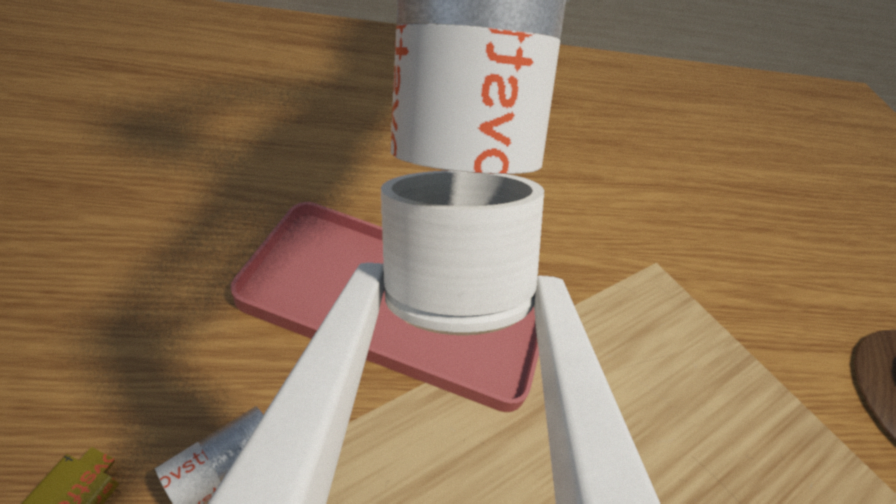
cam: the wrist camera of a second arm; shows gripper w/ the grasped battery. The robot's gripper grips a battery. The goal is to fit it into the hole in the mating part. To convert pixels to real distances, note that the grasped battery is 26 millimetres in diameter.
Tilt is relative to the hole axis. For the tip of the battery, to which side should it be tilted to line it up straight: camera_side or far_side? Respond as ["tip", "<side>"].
["tip", "far_side"]

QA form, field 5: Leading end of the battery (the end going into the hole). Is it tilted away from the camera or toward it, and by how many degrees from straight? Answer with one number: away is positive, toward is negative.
-2°

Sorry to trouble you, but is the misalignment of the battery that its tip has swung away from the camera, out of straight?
No

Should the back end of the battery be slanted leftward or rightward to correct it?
It should be slanted leftward.

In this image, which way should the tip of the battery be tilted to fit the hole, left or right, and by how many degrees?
Right, 4 degrees

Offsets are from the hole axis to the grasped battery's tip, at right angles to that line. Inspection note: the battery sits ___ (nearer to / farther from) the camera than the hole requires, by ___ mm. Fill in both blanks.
Nearer to, 6.3 mm

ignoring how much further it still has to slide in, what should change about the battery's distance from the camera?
make it farther

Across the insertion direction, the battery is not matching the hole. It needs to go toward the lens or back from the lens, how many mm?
Back from the lens, 6.3 mm.
